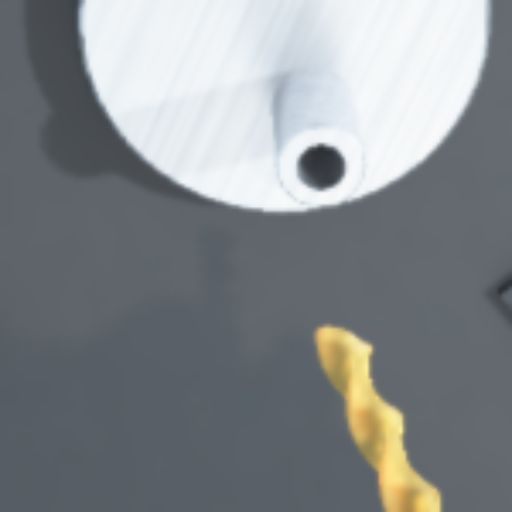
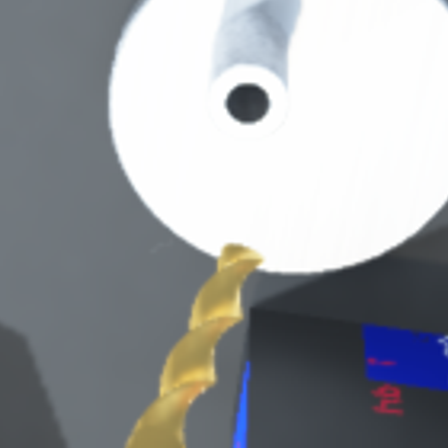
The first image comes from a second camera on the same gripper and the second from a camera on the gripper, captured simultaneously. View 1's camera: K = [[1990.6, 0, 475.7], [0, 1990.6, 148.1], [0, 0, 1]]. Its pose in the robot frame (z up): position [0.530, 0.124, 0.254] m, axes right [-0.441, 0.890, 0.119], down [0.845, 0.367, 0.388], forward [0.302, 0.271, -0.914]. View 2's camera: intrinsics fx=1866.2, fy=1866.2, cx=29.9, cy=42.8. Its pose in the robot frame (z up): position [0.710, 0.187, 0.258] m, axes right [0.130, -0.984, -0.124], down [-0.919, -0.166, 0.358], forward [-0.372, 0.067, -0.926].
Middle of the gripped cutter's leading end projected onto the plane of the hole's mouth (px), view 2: [249, 100]
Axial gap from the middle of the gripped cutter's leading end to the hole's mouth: 43.9 mm
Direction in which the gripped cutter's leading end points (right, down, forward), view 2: [0.30, -0.35, 0.89]
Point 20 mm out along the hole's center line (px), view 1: [329, 236]
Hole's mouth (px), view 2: [247, 103]
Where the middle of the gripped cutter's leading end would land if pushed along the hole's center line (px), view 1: [318, 169]
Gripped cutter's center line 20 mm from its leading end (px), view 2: [204, 342]
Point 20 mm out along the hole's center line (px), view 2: [245, 166]
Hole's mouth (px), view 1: [321, 167]

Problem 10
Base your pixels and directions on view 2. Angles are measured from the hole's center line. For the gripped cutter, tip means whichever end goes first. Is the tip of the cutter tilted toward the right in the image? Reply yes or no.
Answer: yes
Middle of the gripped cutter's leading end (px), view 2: [243, 253]
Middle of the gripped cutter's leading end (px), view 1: [337, 338]
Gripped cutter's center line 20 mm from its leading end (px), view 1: [386, 445]
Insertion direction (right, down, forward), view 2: [0.12, -0.36, 0.93]

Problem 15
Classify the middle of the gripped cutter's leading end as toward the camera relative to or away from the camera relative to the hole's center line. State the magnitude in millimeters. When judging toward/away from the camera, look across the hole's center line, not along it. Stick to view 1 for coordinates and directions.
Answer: 0.3 mm away

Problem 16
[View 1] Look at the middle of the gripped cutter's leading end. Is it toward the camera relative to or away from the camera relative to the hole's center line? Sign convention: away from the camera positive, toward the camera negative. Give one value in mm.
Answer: 0.3
